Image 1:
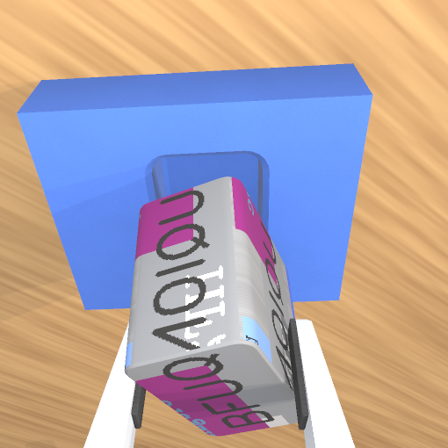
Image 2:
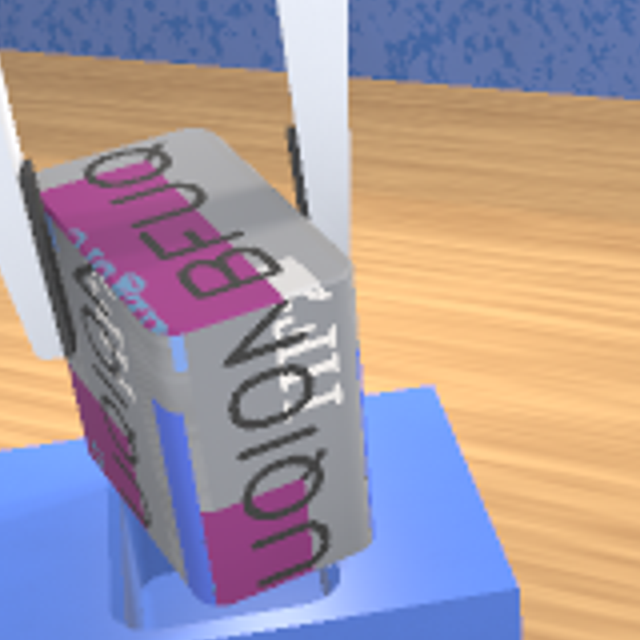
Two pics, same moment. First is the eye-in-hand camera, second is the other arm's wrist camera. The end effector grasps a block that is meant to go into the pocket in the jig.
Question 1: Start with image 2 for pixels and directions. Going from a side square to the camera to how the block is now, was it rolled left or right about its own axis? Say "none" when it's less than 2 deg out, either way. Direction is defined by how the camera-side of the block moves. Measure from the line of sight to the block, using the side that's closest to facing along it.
Right
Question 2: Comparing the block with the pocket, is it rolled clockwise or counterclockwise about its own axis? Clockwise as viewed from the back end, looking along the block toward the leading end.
Counterclockwise
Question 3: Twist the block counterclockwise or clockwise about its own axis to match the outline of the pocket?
Clockwise
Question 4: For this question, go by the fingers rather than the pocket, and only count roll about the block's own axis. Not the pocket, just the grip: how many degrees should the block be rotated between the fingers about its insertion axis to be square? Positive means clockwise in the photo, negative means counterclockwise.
23.0°
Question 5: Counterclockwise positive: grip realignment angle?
-23.0°
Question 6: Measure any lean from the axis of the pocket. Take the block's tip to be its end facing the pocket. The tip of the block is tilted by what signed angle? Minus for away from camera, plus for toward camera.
-10.5°
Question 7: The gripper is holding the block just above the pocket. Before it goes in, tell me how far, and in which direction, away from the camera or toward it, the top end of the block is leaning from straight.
10.5 degrees, toward the camera
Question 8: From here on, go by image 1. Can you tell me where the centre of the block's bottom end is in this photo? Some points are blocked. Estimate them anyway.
(220, 244)
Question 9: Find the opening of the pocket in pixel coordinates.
(211, 232)
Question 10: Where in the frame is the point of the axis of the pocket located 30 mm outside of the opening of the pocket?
(210, 293)
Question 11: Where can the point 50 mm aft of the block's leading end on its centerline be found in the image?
(226, 385)
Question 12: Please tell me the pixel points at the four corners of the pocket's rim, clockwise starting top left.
(148, 161), (263, 155), (261, 289), (170, 292)
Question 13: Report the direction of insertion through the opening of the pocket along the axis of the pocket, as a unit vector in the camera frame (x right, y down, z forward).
[0.00, -0.66, 0.75]
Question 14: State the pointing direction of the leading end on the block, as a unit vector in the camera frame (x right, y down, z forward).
[-0.04, -0.79, 0.62]
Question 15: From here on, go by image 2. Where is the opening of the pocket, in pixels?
(217, 528)
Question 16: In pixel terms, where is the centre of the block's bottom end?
(227, 492)
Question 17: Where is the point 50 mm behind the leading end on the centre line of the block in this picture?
(186, 242)
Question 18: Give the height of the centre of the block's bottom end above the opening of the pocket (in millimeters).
7 mm
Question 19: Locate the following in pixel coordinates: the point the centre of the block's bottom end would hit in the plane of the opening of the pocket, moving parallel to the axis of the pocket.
(233, 526)
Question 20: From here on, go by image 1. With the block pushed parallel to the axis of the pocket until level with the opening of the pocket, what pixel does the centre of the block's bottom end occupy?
(219, 232)
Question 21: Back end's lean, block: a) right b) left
a
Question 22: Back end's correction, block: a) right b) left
b
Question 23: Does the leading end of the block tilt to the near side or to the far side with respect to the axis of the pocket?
Near side
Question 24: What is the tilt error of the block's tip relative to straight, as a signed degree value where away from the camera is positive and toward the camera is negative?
-10.4°
